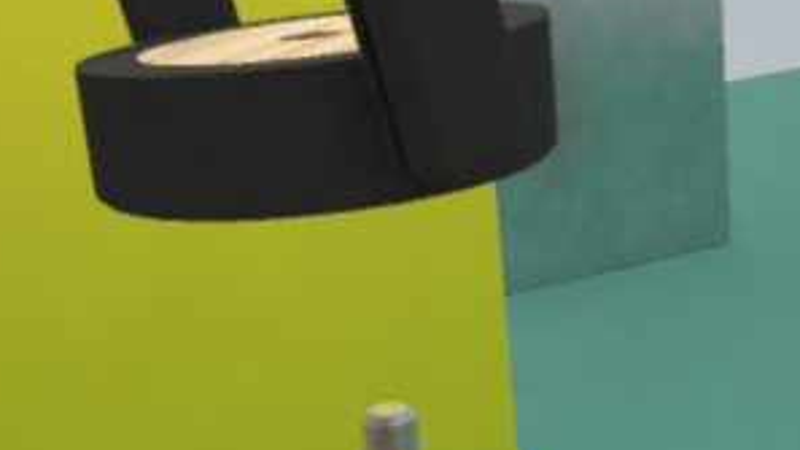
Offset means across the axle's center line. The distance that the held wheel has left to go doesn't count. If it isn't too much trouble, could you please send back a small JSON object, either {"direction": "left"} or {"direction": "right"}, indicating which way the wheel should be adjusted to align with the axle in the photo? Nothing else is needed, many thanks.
{"direction": "right"}
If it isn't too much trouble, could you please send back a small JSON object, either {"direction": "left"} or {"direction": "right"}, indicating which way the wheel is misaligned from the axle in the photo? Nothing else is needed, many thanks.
{"direction": "left"}
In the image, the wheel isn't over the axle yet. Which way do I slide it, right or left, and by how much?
Right, 3.5 mm
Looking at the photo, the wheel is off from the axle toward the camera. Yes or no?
No
